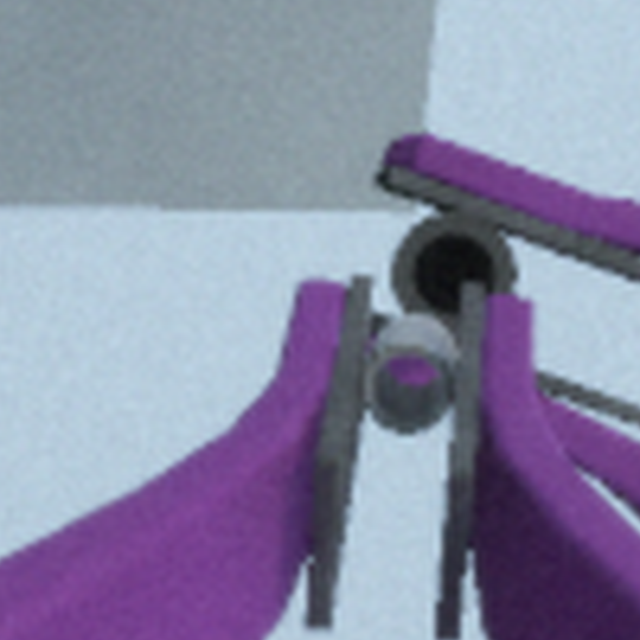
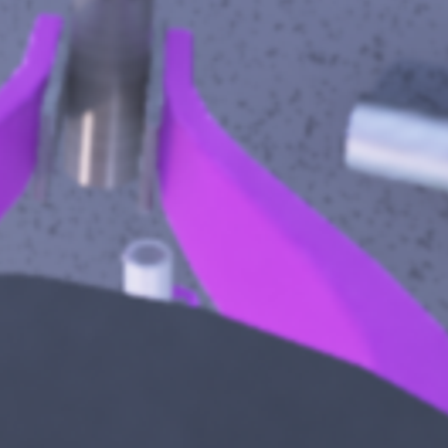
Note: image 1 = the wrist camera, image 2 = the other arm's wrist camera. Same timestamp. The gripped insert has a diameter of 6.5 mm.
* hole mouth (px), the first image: x=454, y=274
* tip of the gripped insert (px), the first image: x=414, y=355
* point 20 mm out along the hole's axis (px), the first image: x=462, y=273
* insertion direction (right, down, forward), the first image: [0.00, 0.13, 0.99]
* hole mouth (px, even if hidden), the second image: x=102, y=165
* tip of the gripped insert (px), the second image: x=147, y=254
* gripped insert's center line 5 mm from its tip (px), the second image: x=148, y=284
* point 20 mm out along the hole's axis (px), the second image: x=94, y=288
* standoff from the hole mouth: 14.5 mm
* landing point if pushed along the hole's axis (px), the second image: x=155, y=164
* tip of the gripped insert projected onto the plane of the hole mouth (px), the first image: x=412, y=350

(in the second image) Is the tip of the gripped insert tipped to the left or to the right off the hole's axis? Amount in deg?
left, 4.9 degrees

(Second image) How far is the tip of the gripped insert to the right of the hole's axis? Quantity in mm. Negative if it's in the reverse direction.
7.1

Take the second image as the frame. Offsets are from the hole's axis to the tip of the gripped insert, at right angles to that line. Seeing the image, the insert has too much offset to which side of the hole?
The right
